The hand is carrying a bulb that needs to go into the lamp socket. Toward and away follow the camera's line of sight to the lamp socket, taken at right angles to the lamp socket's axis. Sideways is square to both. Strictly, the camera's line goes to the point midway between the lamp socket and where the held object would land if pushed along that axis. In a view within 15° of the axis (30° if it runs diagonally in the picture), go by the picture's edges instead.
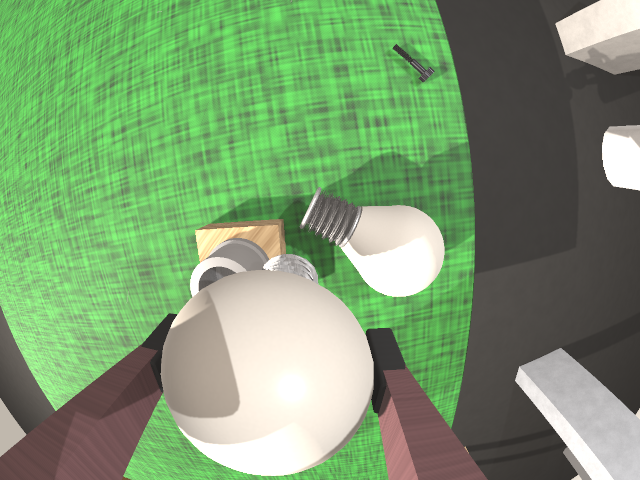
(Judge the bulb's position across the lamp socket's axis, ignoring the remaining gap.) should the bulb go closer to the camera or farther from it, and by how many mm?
farther from the camera, 27 mm
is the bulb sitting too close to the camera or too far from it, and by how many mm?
too close to the camera, 27 mm
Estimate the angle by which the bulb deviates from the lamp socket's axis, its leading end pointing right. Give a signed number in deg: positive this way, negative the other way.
-2
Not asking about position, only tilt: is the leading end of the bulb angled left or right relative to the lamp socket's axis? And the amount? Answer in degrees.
left, 2°
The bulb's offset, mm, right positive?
24 mm
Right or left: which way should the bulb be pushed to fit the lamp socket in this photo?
It should be pushed to the left.
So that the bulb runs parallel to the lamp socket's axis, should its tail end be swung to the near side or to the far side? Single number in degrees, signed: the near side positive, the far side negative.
2
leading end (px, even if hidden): (289, 280)
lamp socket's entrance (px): (222, 291)
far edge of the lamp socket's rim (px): (212, 310)
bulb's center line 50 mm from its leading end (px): (271, 354)
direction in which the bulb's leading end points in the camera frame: [0.00, -0.28, 0.96]
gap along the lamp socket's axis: 8 mm
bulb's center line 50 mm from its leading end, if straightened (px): (270, 346)
